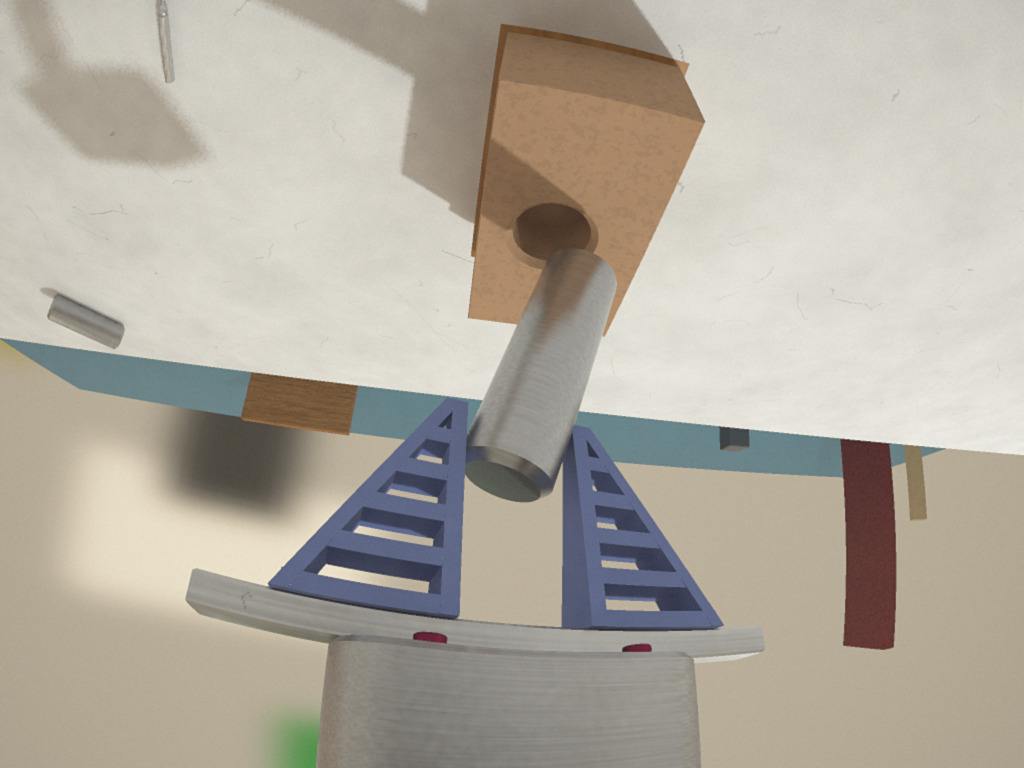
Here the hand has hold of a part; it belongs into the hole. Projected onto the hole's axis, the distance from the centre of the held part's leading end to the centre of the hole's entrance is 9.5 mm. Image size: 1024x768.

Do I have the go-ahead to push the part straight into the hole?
No. Tilt the part's rear end 15 degrees right and 6 degrees to the far side, pivoting on its tip. Shift the part 8.0 mm left and 4.6 mm to the near side. Then slide it straight in.
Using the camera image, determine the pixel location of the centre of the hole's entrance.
[551, 238]
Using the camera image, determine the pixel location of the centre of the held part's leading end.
[581, 274]
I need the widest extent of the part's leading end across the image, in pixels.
60
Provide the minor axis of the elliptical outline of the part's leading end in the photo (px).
44
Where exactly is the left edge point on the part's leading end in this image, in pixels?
[552, 269]
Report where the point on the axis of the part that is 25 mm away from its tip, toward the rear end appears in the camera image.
[556, 340]
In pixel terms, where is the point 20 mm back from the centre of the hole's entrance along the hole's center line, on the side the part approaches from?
[551, 292]
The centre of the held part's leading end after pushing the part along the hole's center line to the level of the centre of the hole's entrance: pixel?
[580, 249]
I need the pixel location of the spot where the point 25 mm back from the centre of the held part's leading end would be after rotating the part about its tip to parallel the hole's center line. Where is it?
[583, 349]
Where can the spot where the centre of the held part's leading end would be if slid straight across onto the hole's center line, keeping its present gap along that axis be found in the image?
[551, 262]
